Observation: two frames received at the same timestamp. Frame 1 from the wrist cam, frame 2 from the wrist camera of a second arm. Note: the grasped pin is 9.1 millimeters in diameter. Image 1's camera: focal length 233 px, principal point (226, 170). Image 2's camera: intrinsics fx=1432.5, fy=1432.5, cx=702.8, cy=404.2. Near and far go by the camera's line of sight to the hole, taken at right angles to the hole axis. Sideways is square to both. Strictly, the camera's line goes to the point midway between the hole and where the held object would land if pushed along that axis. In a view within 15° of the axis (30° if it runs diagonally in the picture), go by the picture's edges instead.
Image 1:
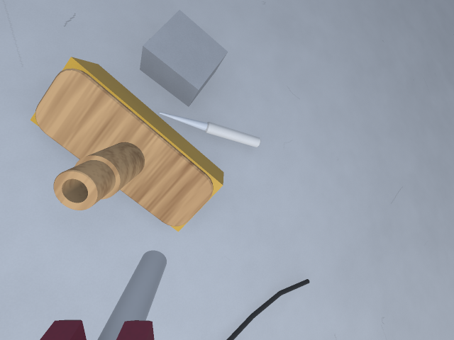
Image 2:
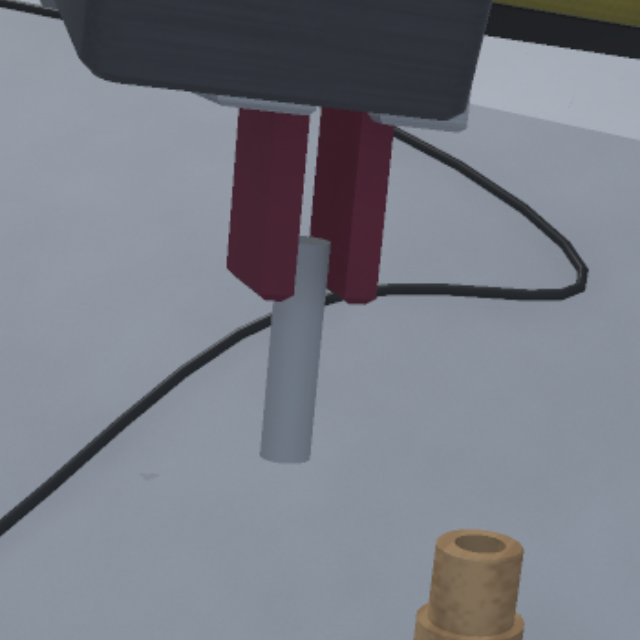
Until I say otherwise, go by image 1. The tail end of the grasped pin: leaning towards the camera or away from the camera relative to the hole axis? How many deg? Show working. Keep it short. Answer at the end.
Tip at (154, 261)
20 mm back along its center line: (132, 308)
If it were straight, that would be at (132, 308)
The difference has a component of 0.0 px towards the camera
At about 2.94 px/mm, that's 0.0 / 2.94 = 0.0 mm
Its tail end leans asin(0.0 / 20) = 0° that way
Answer: 0 degrees
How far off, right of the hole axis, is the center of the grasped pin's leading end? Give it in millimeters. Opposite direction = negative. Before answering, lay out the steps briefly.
Tip at (154, 261), hole at (75, 191)
Gap along the axis ≈ 10.5 mm
Pushed straight in, it lands at (162, 243)
Its miss has a component of 100.3 px right
Scale that way ≈ 2.61 px/mm
Offset = 100.3 / 2.61 = 38.4 mm
Answer: 38.4
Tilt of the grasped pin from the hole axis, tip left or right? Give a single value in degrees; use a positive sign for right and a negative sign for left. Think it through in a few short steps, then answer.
Tip at (154, 261)
20 mm back along its center line: (132, 308)
If it were straight, that would be at (132, 308)
The difference has a component of 0.1 px right
At about 3.46 px/mm, that's 0.1 / 3.46 = 0.0 mm
Its tail end leans asin(0.0 / 20) = 0° that way
Answer: 0
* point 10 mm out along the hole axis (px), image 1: (56, 202)
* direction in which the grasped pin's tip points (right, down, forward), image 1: [0.00, -0.29, 0.96]
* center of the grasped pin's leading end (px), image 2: (285, 456)
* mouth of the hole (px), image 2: (480, 543)
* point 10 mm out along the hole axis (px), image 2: (486, 493)
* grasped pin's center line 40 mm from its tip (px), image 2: (304, 246)
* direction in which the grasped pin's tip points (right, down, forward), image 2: [-0.15, 0.96, 0.23]
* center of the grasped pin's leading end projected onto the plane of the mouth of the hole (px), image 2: (280, 509)
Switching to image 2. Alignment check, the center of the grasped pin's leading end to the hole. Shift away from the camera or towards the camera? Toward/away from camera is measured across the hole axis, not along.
towards
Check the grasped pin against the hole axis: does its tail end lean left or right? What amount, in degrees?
0 degrees
